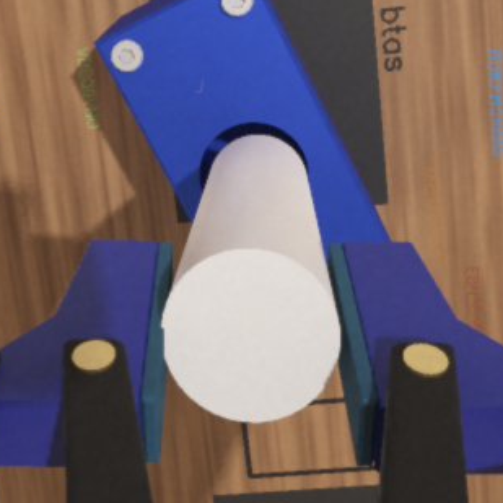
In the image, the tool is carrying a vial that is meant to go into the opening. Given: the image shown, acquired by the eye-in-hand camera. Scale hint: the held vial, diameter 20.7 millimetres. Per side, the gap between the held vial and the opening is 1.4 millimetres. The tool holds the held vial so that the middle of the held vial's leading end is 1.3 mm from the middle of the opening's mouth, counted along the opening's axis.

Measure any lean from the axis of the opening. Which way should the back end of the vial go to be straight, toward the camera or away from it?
Away from the camera, by 7°.
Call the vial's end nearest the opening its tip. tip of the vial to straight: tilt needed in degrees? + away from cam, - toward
-7°
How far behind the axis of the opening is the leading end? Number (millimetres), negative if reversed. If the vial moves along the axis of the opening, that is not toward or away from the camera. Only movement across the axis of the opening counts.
1.2
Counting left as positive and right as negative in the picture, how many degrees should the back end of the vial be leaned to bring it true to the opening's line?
-2°
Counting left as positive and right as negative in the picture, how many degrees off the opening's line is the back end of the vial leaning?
2°
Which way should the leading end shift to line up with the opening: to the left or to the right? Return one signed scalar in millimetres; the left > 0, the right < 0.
0.8
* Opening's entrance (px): (253, 175)
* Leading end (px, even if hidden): (258, 182)
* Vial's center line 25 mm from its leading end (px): (256, 211)
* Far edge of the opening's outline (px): (257, 226)
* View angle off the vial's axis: 13°
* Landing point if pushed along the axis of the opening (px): (258, 180)
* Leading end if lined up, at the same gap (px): (253, 177)
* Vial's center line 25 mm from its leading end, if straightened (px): (261, 226)
